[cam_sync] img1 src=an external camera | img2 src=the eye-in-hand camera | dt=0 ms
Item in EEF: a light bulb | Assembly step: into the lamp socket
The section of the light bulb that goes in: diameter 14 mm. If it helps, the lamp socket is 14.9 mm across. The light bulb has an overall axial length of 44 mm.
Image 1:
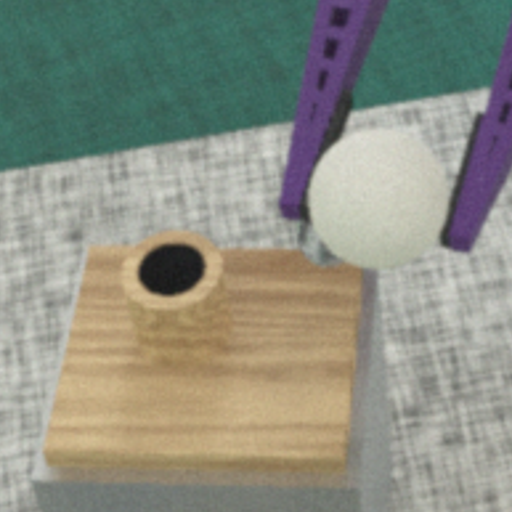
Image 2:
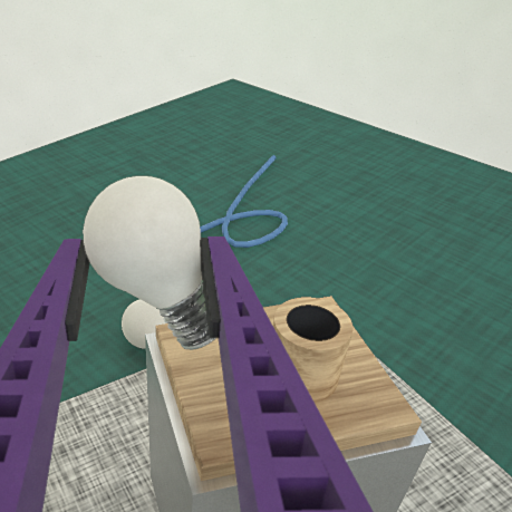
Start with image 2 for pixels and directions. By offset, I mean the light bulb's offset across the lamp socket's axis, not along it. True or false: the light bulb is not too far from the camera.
True

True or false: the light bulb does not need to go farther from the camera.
False

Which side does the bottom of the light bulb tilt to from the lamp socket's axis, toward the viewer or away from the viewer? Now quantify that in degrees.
Toward, 8 deg

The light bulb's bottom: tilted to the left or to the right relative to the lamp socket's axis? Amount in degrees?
Right, 33 deg

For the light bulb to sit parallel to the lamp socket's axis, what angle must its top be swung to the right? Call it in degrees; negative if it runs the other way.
+33
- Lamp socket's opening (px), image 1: (171, 269)
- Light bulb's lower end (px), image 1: (324, 236)
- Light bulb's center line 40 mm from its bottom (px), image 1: (396, 186)
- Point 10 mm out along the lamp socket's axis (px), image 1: (165, 240)
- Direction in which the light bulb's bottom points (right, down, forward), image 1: [-0.41, 0.33, 0.85]
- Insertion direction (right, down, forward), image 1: [0.01, 0.71, 0.71]
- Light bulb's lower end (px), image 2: (204, 333)
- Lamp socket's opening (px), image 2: (313, 322)
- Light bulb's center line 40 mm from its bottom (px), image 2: (121, 202)
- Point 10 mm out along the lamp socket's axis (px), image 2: (319, 295)
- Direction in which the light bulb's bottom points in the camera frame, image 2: [0.51, 0.79, 0.33]
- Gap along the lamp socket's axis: 7.1 mm
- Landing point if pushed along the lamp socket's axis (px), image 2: (203, 352)
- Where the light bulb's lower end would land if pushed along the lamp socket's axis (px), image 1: (326, 257)
